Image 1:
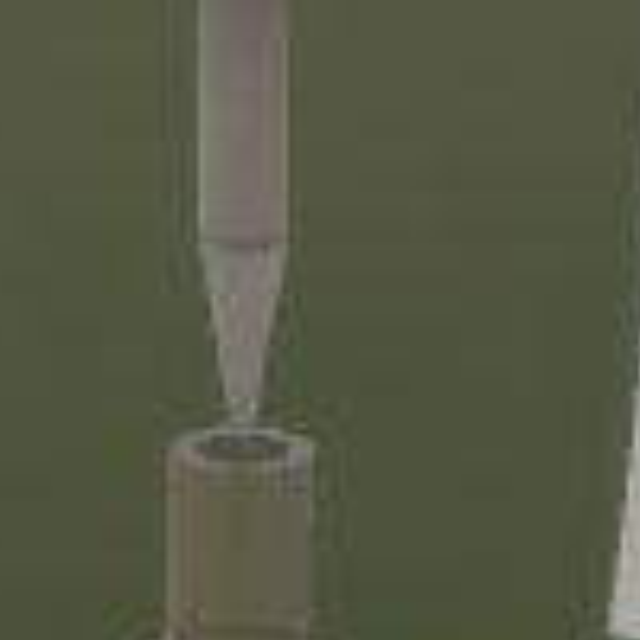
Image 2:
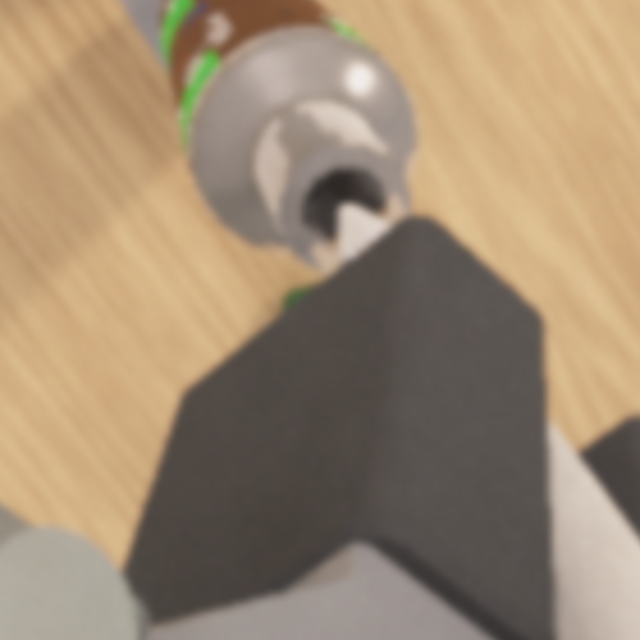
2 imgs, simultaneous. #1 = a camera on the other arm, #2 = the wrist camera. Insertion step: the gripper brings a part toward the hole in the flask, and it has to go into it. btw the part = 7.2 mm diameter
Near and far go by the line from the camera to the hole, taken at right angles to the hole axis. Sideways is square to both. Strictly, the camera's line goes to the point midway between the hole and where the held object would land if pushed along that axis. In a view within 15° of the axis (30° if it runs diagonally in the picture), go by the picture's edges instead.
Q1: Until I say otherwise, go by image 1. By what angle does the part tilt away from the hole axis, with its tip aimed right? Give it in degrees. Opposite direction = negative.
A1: 0
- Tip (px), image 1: (241,435)
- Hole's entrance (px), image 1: (241,448)
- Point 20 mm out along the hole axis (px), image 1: (243,214)
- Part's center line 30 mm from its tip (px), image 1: (243,79)
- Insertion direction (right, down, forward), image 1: [0.03, 0.90, 0.43]
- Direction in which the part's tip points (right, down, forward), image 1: [0.03, 0.90, 0.43]
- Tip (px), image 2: (347,212)
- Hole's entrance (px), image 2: (345,208)
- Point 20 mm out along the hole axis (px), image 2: (391,285)
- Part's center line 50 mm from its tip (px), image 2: (515,490)
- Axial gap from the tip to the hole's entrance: 1 mm
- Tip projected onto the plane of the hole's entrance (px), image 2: (345,208)
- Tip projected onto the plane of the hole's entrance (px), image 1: (241,448)
